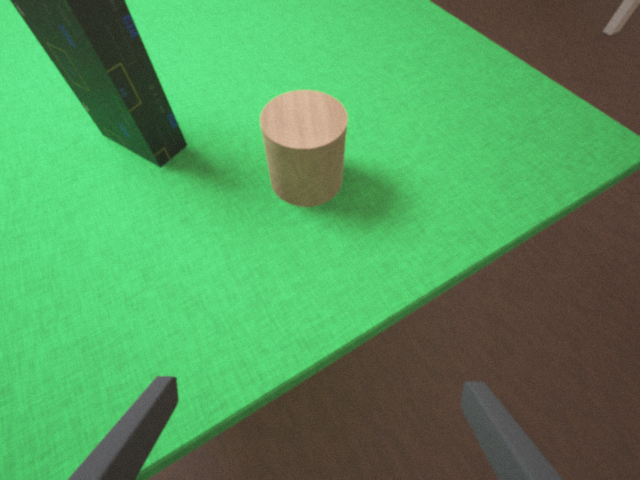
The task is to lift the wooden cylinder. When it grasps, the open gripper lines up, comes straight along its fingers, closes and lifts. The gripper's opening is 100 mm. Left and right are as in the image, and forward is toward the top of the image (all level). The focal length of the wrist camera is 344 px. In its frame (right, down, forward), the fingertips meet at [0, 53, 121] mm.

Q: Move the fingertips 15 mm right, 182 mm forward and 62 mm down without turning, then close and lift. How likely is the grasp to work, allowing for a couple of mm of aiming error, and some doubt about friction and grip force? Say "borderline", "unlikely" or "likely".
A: unlikely

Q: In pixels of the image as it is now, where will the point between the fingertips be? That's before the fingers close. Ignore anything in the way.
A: [338, 150]

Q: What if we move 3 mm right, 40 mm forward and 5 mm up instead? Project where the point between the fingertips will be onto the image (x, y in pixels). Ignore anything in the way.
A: [326, 282]

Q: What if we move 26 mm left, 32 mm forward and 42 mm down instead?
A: [268, 334]

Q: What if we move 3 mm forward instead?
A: [319, 383]
